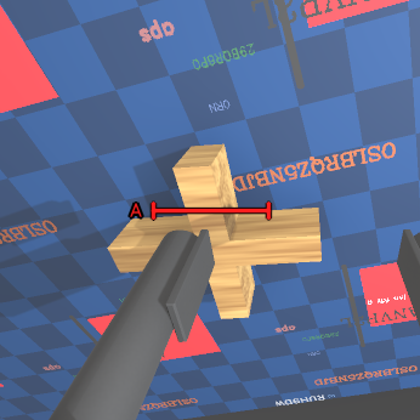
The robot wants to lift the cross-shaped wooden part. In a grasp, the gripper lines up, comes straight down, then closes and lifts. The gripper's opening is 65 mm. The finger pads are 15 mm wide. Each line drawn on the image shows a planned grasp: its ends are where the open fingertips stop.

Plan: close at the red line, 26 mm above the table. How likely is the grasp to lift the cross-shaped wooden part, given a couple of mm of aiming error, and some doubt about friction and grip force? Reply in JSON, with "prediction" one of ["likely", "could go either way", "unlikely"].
{"prediction": "likely"}
